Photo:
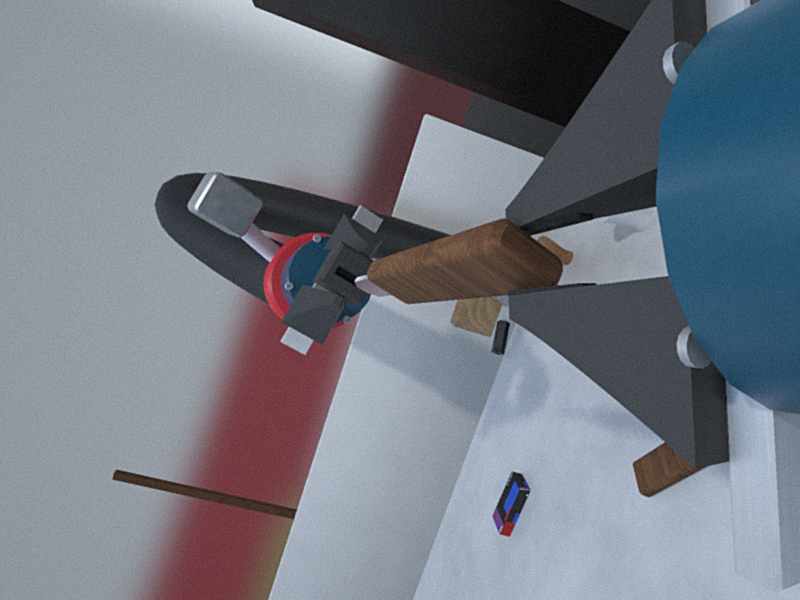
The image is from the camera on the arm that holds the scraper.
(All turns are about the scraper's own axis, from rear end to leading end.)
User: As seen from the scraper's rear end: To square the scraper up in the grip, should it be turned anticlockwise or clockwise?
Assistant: anticlockwise
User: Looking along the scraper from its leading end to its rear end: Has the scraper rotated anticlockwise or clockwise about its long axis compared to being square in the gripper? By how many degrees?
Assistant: 31° anticlockwise
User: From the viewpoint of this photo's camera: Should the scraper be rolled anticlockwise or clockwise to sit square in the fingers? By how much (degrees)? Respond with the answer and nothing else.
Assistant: 31° anticlockwise
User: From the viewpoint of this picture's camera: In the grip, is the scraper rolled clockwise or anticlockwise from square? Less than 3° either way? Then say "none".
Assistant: clockwise
